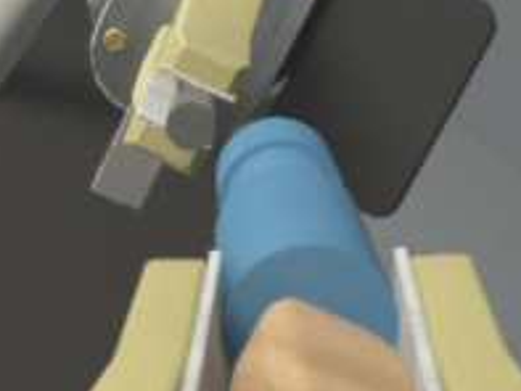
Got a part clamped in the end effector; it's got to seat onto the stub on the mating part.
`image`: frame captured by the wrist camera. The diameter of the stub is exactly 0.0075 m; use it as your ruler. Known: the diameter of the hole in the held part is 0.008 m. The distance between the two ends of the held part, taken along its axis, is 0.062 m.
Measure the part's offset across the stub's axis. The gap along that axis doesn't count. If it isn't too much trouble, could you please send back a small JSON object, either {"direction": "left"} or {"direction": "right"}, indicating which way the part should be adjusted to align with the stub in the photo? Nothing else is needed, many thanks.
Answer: {"direction": "left"}
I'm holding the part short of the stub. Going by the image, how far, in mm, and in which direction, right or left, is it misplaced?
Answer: 11.8 mm, right
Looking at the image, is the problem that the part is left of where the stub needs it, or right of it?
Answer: It's right of it.
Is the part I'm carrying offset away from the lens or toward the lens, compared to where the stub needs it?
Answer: It's offset toward the lens.
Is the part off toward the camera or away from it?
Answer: toward
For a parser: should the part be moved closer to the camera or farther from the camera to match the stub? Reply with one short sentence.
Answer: It should be moved farther from the camera.
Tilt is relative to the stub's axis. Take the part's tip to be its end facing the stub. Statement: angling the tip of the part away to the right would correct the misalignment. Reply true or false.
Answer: true
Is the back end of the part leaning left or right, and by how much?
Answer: Right, 3°
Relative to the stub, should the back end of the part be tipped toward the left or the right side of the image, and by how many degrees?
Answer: Toward the left side, 3 degrees
